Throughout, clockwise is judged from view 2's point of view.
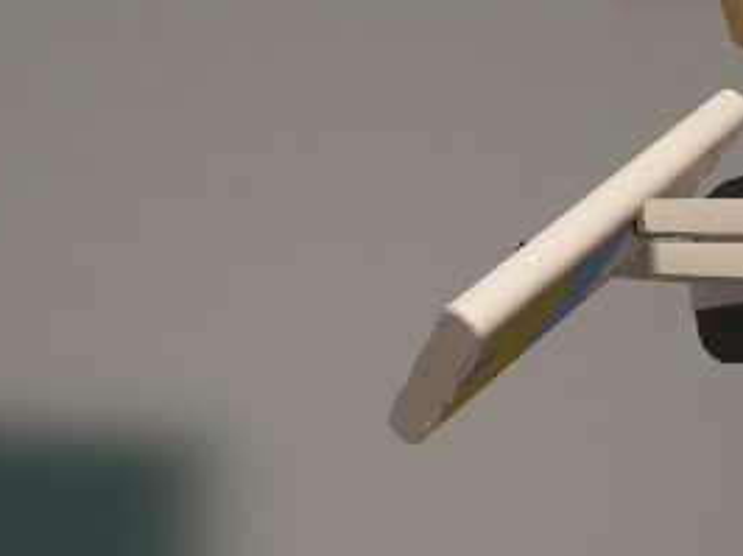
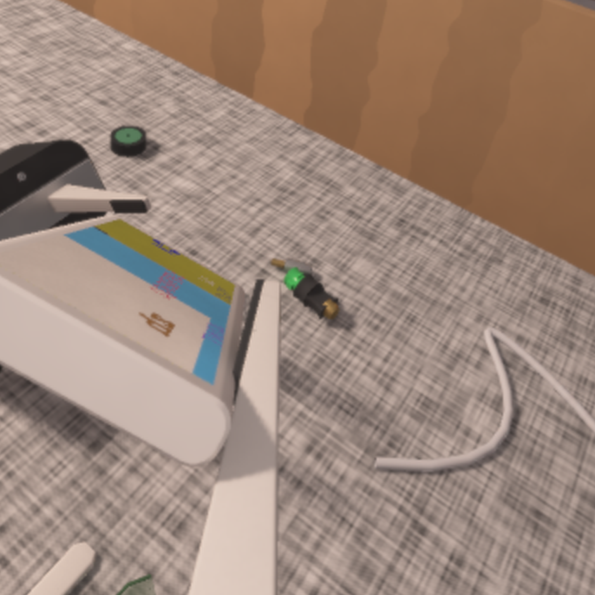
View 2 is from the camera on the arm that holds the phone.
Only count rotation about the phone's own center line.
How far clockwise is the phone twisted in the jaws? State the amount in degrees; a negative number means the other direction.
27
